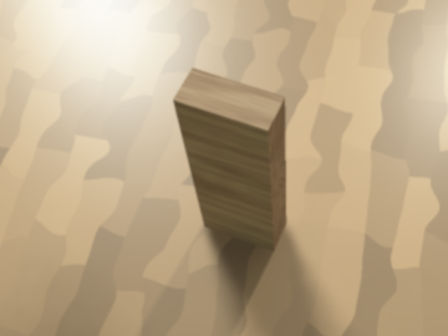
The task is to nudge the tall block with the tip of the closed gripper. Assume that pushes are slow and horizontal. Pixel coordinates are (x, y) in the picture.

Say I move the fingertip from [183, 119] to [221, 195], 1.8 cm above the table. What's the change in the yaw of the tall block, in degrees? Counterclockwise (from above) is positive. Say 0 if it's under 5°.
33
